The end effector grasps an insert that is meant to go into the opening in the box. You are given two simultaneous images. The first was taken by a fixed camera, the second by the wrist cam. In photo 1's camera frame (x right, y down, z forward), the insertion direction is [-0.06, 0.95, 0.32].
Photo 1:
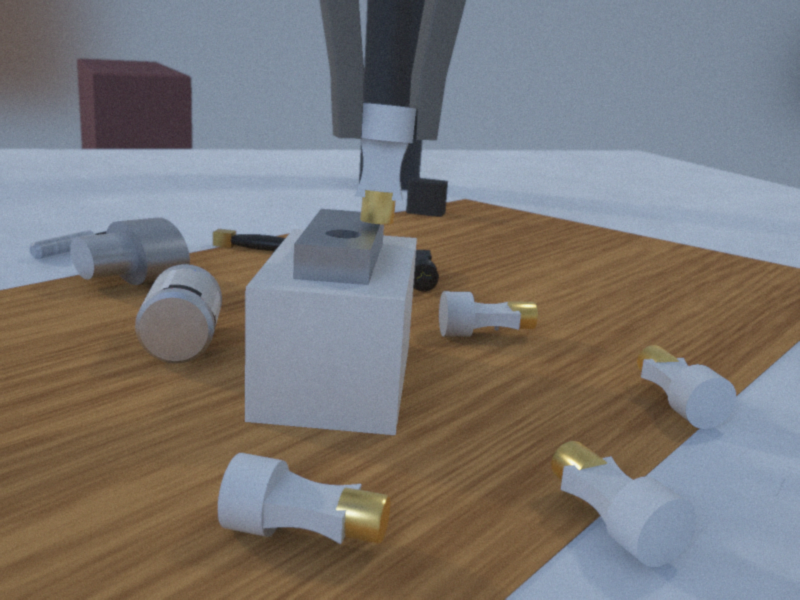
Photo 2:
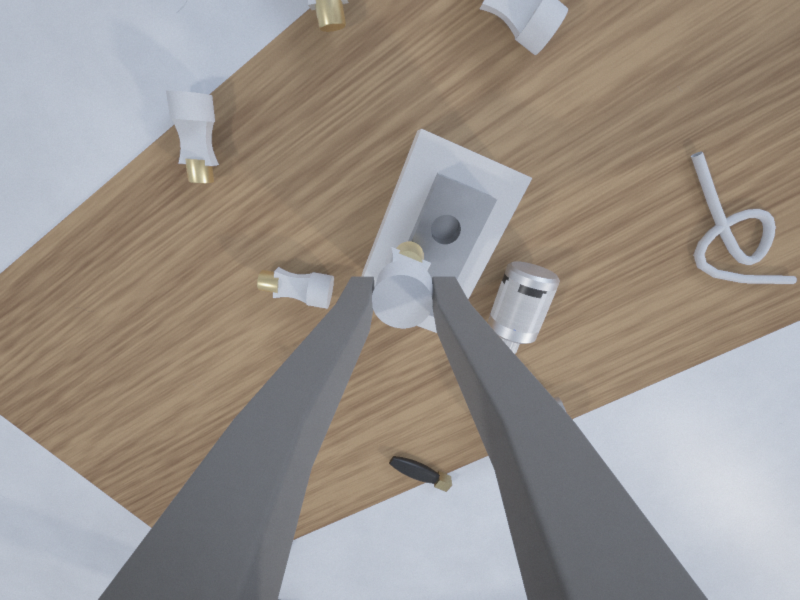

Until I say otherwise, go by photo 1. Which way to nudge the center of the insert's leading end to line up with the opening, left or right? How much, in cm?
Left, 1.3 cm
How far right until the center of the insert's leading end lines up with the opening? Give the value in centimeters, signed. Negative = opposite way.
-1.3
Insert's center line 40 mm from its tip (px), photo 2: (403, 294)
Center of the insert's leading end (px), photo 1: (376, 221)
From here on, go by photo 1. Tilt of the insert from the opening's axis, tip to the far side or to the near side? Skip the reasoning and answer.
Near side
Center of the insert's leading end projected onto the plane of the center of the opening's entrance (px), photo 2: (408, 253)
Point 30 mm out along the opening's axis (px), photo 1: (346, 157)
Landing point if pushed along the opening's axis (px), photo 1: (376, 226)
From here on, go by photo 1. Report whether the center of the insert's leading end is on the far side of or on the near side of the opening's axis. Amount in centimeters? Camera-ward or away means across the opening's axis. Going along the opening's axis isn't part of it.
Far side, 1.6 cm
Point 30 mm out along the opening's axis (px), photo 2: (453, 247)
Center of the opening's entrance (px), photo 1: (343, 233)
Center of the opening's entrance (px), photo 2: (445, 229)
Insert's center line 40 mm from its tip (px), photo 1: (386, 123)
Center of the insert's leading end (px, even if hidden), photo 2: (409, 254)
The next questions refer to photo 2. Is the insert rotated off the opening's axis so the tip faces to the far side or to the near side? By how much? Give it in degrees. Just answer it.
Near side, 4°
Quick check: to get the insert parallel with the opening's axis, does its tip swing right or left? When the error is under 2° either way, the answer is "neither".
Left
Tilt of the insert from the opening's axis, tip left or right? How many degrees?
Right, 5°
